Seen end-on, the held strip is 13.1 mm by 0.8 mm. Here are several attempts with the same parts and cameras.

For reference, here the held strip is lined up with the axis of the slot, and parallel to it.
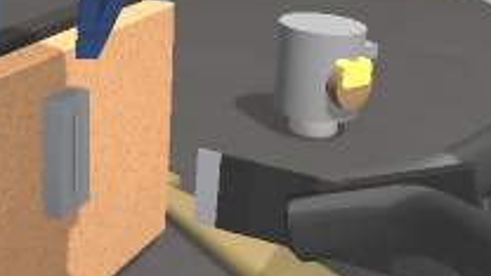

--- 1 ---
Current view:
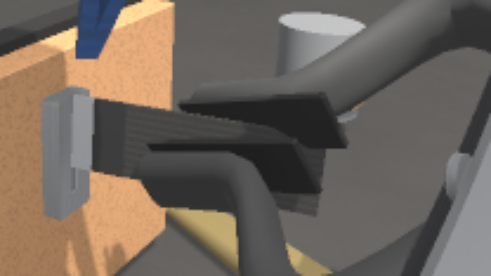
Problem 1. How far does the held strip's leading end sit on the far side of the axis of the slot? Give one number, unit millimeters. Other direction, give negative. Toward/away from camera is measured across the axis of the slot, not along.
-3
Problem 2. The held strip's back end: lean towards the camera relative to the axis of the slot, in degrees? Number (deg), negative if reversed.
-5
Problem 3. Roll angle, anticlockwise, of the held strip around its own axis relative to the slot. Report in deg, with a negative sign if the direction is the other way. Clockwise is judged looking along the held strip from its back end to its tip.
-5
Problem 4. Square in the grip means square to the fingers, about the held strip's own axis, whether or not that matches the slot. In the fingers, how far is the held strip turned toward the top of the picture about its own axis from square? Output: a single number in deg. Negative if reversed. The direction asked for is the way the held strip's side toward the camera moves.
32
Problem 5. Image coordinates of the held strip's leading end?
[73, 131]
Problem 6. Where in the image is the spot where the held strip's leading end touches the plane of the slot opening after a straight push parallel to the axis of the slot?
[71, 130]

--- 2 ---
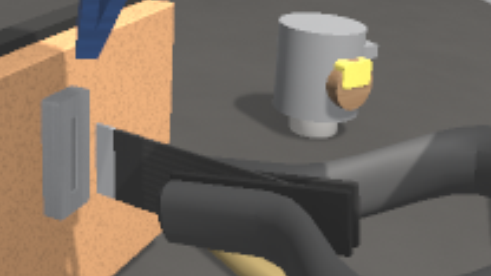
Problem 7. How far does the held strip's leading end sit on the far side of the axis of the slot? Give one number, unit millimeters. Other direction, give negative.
-2
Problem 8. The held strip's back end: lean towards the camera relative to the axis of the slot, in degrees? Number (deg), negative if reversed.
8
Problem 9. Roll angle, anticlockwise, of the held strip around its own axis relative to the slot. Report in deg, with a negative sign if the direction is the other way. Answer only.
2
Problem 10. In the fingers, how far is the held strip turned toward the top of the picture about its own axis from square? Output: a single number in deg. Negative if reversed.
-1
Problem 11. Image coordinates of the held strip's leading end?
[97, 158]
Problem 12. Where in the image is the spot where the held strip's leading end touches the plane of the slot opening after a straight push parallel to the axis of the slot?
[69, 151]

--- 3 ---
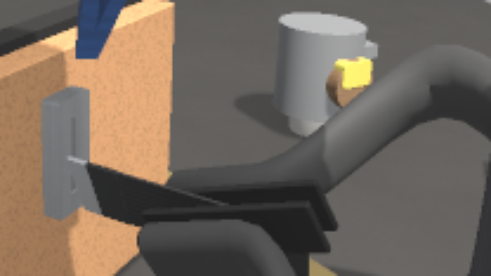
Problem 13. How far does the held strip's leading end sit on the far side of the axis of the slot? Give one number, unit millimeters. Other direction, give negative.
0
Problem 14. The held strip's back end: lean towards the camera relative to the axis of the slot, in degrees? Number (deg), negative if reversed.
4
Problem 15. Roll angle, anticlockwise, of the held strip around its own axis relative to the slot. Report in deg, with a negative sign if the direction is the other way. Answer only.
24
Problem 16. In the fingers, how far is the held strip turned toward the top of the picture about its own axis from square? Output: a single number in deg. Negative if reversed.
0
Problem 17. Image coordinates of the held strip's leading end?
[77, 183]
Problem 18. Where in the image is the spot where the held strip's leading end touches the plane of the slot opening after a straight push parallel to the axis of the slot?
[67, 181]

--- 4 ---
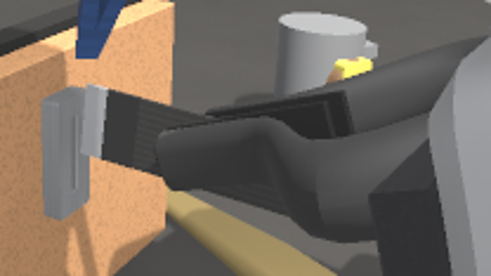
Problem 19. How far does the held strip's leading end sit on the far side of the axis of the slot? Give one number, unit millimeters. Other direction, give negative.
-3
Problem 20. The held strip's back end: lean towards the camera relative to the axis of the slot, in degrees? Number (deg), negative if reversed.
-7
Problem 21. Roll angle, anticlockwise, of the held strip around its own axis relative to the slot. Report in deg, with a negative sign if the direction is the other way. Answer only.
1
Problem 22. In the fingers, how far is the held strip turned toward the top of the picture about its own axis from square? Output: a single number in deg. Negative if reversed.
1
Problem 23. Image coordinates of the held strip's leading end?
[84, 118]
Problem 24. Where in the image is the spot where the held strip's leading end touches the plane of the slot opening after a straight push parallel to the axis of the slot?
[74, 116]

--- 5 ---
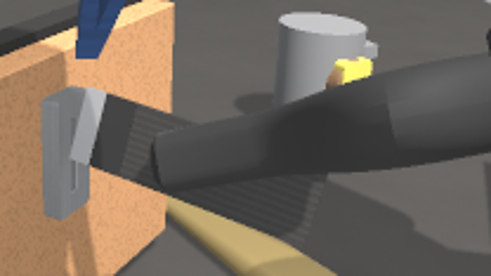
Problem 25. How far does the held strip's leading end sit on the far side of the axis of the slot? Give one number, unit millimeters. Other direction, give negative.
-3
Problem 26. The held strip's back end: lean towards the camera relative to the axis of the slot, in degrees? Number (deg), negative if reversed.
-3
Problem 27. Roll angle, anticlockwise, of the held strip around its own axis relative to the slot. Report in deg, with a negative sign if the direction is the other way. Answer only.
-16
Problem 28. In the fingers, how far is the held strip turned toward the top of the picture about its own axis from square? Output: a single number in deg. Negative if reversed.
0
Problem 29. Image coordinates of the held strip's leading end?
[79, 122]
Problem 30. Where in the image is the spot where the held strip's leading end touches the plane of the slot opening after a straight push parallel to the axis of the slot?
[74, 121]

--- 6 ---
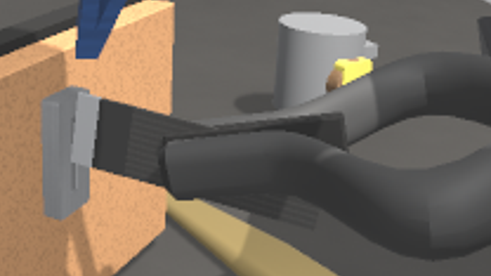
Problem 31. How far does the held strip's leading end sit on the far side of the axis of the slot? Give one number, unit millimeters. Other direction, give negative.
-4
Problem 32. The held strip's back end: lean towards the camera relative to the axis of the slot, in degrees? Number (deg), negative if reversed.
-12
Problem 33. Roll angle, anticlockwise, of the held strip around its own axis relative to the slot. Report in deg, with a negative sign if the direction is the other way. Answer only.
0
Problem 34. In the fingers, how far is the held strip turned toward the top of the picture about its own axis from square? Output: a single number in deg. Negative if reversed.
0
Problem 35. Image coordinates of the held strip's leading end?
[75, 127]
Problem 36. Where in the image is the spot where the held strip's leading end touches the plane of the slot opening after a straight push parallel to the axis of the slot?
[70, 126]

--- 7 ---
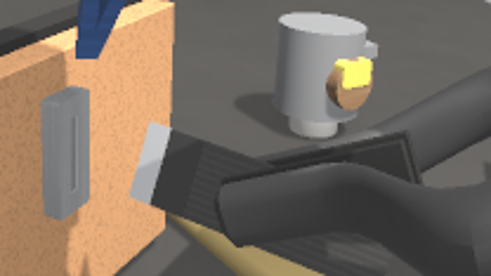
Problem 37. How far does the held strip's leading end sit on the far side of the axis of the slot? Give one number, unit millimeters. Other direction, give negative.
-4
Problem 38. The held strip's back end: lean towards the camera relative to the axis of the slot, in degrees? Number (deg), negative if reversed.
-3
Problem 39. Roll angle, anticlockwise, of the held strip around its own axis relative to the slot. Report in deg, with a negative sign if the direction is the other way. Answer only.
-17
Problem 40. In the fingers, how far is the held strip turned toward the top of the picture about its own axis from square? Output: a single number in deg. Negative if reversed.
17
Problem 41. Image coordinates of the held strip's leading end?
[140, 159]
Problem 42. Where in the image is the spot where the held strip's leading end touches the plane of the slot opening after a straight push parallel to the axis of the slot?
[67, 141]
